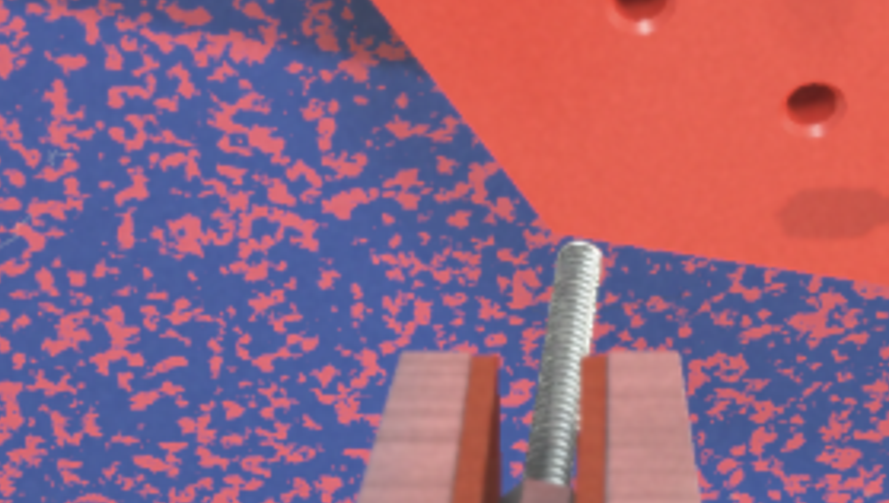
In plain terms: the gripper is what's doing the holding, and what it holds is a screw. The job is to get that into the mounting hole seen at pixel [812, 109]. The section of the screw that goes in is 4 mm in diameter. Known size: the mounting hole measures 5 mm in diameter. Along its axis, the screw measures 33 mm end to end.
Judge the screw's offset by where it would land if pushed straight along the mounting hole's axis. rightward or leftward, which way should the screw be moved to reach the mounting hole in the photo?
rightward
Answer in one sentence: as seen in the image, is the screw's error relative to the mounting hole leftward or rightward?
Its error is leftward.
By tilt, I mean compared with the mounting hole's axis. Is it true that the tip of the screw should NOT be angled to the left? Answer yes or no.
no
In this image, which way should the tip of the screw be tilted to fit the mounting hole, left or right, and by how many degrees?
Left, 11 degrees
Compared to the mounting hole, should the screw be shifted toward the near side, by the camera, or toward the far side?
Toward the near side, 1 mm.
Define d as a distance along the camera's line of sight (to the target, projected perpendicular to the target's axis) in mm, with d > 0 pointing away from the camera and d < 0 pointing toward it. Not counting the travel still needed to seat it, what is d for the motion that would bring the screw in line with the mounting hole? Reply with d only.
-1
